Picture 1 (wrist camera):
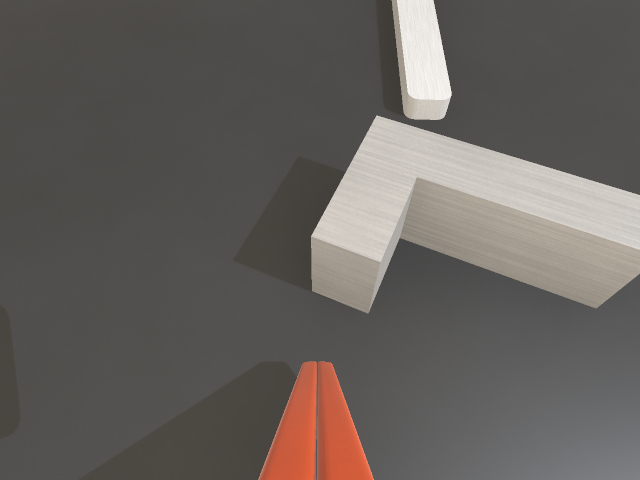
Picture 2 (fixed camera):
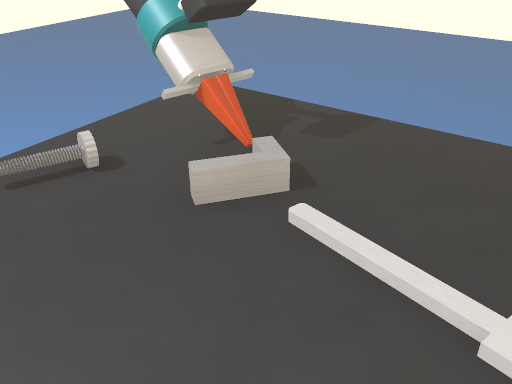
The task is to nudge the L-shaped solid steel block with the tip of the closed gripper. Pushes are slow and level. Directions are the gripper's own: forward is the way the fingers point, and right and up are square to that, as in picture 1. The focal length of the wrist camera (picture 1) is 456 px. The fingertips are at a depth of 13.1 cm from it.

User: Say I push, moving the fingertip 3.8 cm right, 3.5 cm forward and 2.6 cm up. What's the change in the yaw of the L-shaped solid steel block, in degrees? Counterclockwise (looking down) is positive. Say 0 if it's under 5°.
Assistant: 0

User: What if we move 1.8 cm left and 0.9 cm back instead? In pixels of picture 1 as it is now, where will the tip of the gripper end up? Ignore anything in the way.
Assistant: (249, 390)
